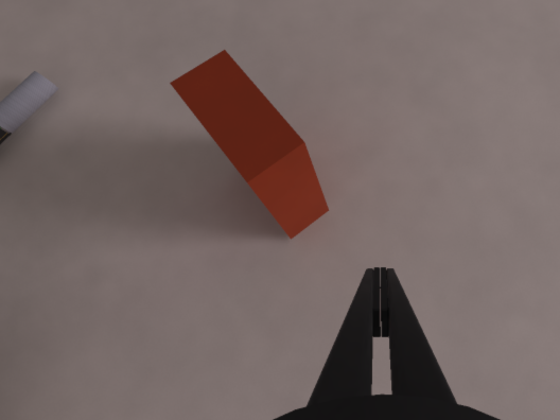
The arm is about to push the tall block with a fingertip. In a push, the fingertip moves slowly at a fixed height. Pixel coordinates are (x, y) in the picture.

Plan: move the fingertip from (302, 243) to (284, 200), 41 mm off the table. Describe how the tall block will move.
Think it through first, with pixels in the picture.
In the picture, it goes mostly up.
The center of mass is at (262, 156).
The push's line passes through the center of mass.
Pushing up, through the center of mass, slides it with almost no turn.
Answer: It slides along with almost no turn.
